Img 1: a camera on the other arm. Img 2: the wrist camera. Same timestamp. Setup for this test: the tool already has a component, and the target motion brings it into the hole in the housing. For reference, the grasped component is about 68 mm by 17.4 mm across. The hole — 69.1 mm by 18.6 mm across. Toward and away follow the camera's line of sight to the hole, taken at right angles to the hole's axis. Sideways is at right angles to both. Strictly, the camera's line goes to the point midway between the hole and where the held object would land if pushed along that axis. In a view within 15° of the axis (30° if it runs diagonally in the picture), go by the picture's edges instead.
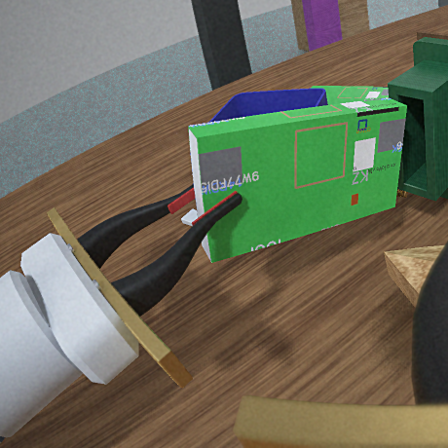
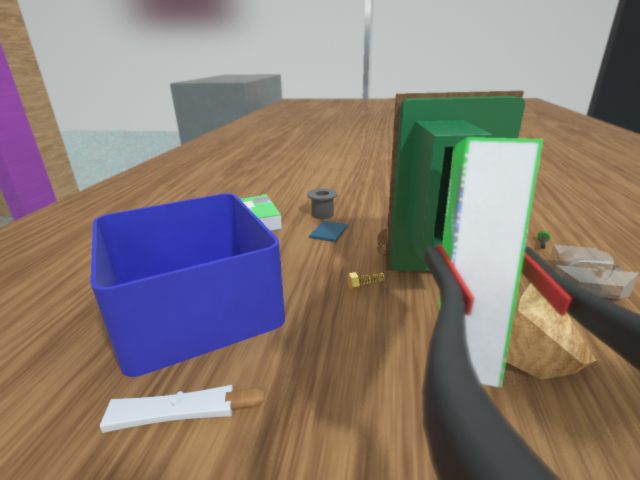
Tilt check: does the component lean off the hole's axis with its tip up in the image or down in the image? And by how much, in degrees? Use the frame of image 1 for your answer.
Down, 22.2°
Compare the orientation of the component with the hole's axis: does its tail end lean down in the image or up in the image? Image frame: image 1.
Up
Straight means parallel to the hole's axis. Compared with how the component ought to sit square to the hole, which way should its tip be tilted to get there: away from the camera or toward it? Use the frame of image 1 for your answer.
Away from the camera
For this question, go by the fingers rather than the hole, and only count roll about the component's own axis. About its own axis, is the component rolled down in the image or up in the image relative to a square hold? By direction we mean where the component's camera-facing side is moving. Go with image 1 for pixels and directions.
Down
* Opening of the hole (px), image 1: [412, 145]
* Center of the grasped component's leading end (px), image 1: [392, 153]
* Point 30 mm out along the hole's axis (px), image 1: [387, 167]
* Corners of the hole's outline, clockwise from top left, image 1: [397, 95], [422, 100], [426, 190], [404, 183]
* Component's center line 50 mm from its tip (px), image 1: [323, 169]
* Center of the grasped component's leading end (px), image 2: [462, 208]
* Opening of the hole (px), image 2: [453, 202]
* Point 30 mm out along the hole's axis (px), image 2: [470, 222]
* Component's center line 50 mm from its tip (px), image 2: [468, 223]
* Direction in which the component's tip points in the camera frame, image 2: [0.30, -0.21, 0.93]
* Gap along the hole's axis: 21 mm
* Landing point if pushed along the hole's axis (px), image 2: [450, 195]
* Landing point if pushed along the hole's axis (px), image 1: [409, 138]
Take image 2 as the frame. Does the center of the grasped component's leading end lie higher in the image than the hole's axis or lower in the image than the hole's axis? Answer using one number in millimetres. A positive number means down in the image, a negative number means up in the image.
-5
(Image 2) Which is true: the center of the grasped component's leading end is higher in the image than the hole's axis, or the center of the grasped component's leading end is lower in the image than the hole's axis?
Higher
